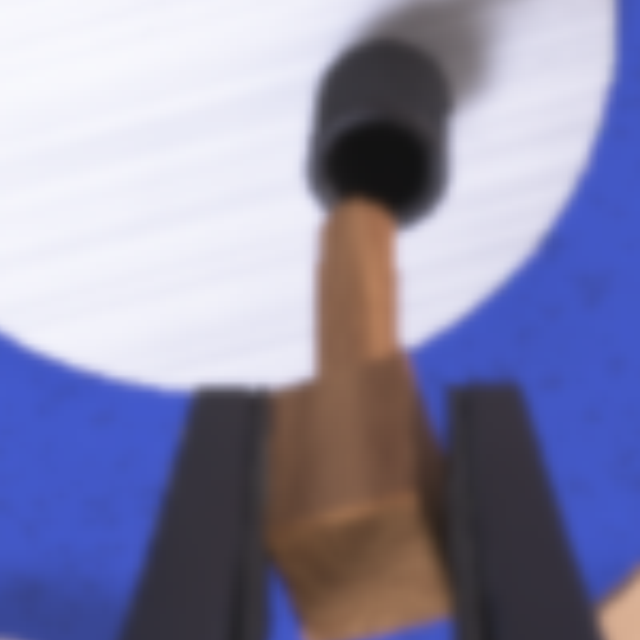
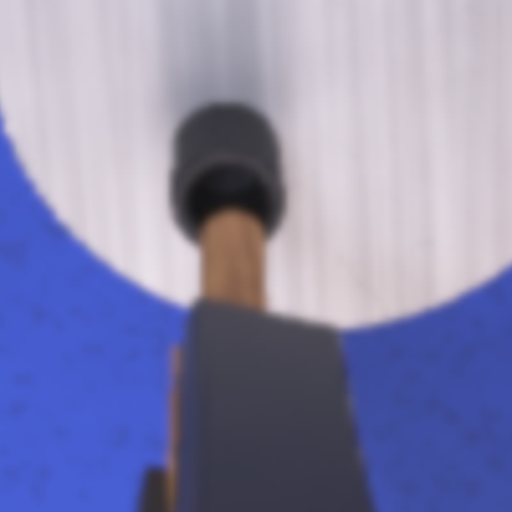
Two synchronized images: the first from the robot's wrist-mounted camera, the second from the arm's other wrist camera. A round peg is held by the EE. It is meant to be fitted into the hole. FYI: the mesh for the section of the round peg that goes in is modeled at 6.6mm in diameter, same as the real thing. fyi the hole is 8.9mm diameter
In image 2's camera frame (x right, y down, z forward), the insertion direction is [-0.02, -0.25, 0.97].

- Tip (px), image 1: (356, 239)
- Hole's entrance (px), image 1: (377, 172)
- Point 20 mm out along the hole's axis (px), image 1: (367, 279)
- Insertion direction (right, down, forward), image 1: [0.05, -0.29, 0.96]
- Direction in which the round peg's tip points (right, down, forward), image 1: [0.00, -0.30, 0.95]
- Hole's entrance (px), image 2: (228, 204)
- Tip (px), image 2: (232, 241)
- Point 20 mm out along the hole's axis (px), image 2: (232, 283)
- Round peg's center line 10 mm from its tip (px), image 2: (233, 287)
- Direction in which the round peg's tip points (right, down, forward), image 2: [0.00, -0.30, 0.95]
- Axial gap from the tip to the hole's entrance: 1.26 cm
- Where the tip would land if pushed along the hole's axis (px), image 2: (229, 193)
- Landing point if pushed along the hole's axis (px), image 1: (363, 173)

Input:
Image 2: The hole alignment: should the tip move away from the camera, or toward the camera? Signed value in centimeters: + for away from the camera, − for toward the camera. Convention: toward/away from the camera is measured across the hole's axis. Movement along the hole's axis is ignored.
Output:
0.12

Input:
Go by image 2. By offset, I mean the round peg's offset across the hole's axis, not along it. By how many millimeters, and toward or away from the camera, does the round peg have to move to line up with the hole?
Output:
1.2 mm away from the camera.

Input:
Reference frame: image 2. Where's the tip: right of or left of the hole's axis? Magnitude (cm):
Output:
Right, 0.02 cm

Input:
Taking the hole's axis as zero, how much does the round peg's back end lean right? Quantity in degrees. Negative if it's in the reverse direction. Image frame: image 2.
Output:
-1
